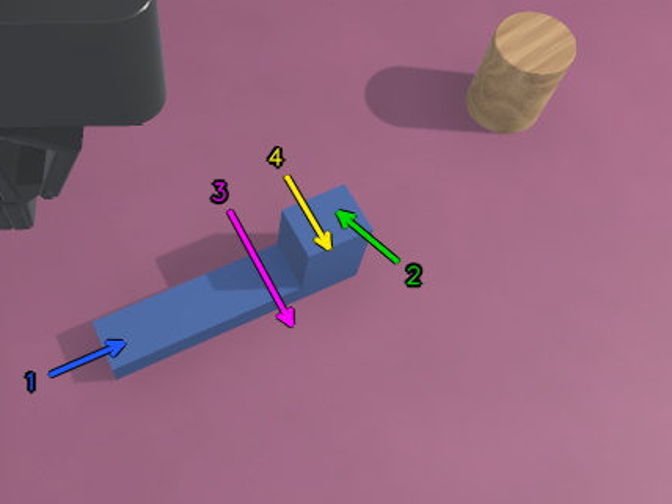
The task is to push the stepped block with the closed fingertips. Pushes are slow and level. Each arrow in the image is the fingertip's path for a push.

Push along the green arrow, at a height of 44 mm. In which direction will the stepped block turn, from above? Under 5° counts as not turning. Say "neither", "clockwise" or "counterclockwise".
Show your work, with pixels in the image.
The push goes from (396, 260) to (339, 213).
In the image, it goes mostly left.
The center of mass is at (261, 276). Projected to the push's height, it's at (263, 255).
The push's line passes above the center of mass.
Pushing left, above the center of mass, turns it counterclockwise.
Answer: counterclockwise
